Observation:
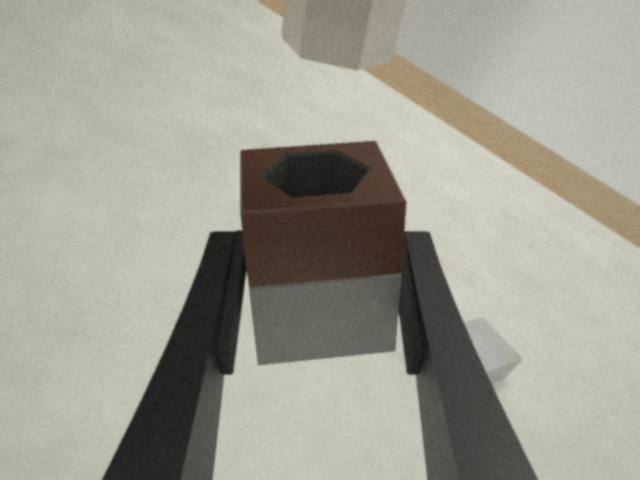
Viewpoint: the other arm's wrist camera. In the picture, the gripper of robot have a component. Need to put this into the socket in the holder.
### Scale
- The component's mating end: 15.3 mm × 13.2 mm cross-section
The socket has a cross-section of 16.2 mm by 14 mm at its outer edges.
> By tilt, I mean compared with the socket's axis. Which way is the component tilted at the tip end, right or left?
Left
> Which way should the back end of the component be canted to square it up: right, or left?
It should be canted left.
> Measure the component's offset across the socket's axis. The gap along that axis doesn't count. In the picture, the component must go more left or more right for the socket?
More left
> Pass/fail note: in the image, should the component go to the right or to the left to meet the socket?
To the left
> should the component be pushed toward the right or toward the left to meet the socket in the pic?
toward the left
